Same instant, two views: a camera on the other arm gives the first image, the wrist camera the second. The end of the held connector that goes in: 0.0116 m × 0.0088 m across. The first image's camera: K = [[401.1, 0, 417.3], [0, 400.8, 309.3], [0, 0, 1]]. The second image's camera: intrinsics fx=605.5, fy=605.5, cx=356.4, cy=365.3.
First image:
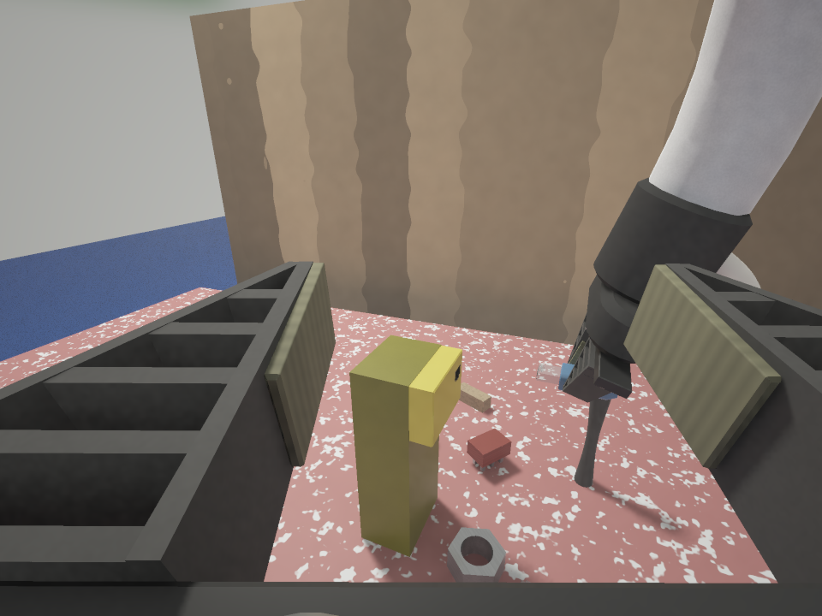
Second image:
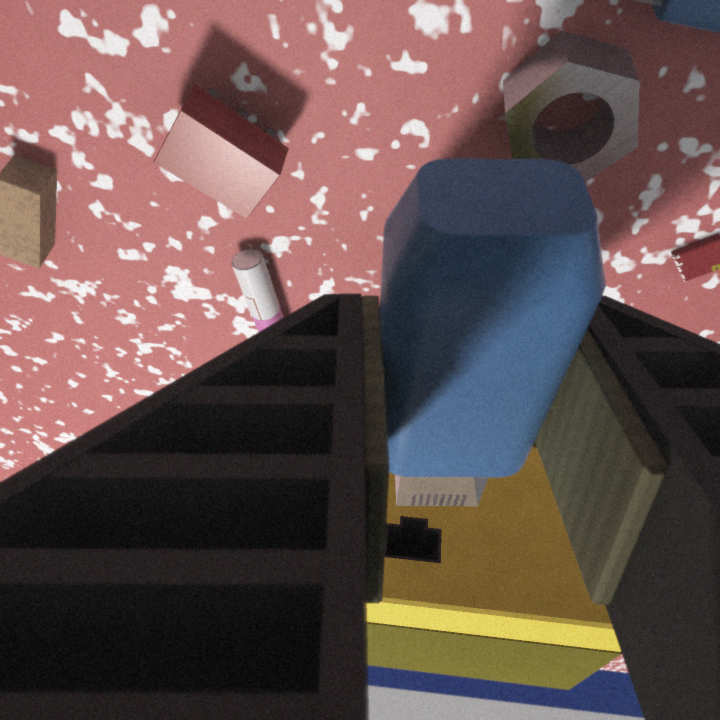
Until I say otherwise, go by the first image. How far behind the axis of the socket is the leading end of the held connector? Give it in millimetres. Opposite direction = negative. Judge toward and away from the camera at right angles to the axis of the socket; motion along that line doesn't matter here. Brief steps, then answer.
The first image: tip at [537, 371], socket at [457, 372]
The second image: tip at [434, 485], socket at [412, 542]
Let g be the gap along the axis, d the offset away from the first image's camera, and s the offset downward in the first image
s ≈ -12.5 mm
In the first image it looks 54.1 mm out along the axis: 0.97 g + 0.24 d = 54.1
In the second image it looks 1.5 mm across the axis (right is positive): -0.92 d + 0.39 s = 1.5
Solving: g = 57.5 mm, d = -6.9 mm
Answer: -6.9
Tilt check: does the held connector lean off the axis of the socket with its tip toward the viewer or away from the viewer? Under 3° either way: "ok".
ok
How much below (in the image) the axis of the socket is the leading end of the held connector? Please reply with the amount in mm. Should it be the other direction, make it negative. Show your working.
Tip at [537, 371], socket at [457, 372]
Gap along the axis ≈ 57.5 mm
Pushed straight in, it lands at [458, 355]
Its miss has a component of 16.7 px toward the top of the picture
Scale that way ≈ 1.33 px/mm
Offset = 16.7 / 1.33 = 12.6 mm
Answer: -12.6
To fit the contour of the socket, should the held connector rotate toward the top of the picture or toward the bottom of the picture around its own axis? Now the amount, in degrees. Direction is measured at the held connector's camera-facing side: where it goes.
6° up
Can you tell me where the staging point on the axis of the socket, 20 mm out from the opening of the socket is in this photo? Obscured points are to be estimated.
[483, 378]
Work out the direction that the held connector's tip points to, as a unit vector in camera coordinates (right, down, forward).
[-0.92, -0.15, 0.36]
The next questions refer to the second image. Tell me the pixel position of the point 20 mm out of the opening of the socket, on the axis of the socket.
[420, 506]
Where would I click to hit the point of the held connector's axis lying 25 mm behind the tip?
[458, 385]
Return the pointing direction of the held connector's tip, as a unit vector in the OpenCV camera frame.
[-0.01, 0.61, 0.79]
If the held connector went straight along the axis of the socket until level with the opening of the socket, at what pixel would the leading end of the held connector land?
[406, 604]
